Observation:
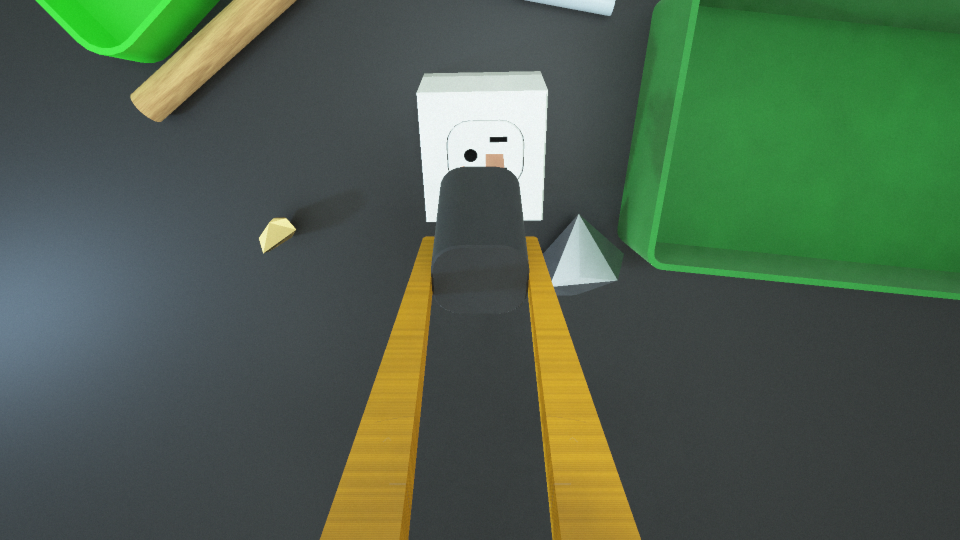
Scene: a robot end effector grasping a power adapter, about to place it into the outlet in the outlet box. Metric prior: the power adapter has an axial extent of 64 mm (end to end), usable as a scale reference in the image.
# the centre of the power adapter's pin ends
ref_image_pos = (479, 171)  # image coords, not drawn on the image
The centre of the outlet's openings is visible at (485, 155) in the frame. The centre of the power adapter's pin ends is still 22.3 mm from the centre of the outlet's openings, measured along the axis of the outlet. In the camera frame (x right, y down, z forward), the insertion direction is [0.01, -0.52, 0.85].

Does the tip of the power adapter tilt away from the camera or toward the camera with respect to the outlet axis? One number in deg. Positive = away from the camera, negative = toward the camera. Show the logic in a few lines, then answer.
Tip at (479, 171)
50 mm back along its center line: (480, 252)
If it were straight, that would be at (479, 236)
The difference has a component of 16.1 px away from the camera
At about 3.04 px/mm, that's 16.1 / 3.04 = 5.3 mm
Its rear end leans asin(5.3 / 50) = 6° that way, so its tip points toward the camera
So: -6
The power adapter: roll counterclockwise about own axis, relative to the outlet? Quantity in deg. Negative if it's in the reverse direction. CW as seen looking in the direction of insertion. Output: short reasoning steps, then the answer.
Across its tip, its midline runs from (457, 171) to (502, 171)
Matched to the outlet, that would run from (457, 171) to (502, 170)
So it's rolled about 1° clockwise
So: -1
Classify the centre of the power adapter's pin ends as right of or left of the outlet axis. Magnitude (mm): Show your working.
Tip at (479, 171), outlet at (485, 155)
Gap along the axis ≈ 22.3 mm
Pushed straight in, it lands at (480, 150)
Its miss has a component of 5.3 px left
Scale that way ≈ 2.52 px/mm
Offset = 5.3 / 2.52 = 2.1 mm
So: Left, 2.1 mm
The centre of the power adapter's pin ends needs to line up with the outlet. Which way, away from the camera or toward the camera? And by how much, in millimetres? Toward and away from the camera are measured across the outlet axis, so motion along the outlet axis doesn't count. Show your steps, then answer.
Tip at (479, 171), outlet at (485, 155)
Gap along the axis ≈ 22.3 mm
Pushed straight in, it lands at (480, 150)
Its miss has a component of 4.9 px toward the camera
Scale that way ≈ 2.43 px/mm
Offset = 4.9 / 2.43 = 2.0 mm
So: Away, 2.0 mm
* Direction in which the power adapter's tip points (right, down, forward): [0.00, -0.61, 0.79]
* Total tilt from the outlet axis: 6 deg
